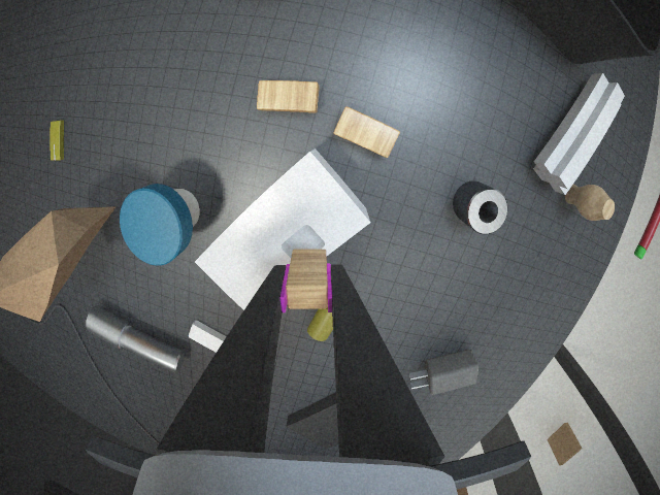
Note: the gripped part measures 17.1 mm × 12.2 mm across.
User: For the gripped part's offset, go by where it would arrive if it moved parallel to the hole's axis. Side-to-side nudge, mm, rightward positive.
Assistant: -5.5 mm
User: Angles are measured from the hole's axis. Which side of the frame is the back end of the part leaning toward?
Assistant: Right
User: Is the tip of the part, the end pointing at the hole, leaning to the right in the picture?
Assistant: No
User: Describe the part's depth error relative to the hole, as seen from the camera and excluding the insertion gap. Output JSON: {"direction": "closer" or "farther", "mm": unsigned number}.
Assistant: {"direction": "farther", "mm": 1.7}
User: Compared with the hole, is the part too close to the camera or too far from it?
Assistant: Too far
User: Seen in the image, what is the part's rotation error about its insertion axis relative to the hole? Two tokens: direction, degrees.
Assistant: clockwise 40
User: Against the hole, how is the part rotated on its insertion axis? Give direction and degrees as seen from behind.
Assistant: Clockwise 40°
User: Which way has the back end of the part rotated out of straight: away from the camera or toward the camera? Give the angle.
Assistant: Away from the camera, 3°
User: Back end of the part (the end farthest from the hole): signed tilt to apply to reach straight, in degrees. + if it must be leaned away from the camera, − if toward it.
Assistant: -3°
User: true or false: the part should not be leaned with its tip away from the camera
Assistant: false
